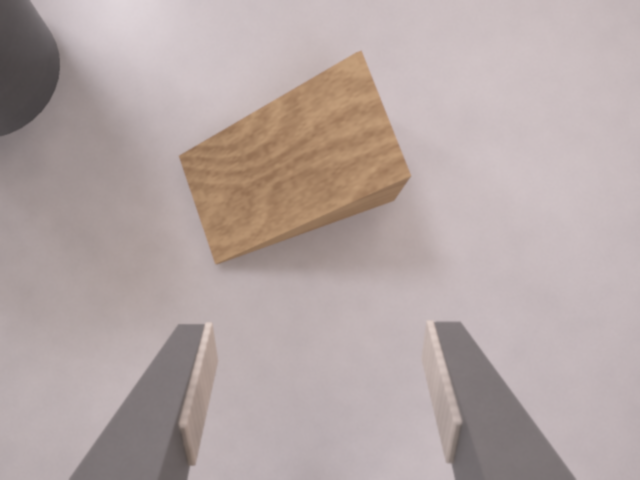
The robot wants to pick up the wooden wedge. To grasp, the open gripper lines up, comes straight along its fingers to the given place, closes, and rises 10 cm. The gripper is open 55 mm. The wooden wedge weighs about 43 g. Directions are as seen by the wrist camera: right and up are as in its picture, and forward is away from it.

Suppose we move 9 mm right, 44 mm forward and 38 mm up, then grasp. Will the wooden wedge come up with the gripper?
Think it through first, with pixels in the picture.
Open fingertips: (266, 209) and (423, 207)
Their height above the table: 22 mm
Way in: clear.
The fingers overlap it by 6 mm from their tips.
They meet a corner or a slope.
That's too steep for friction to hold.
Answer: No
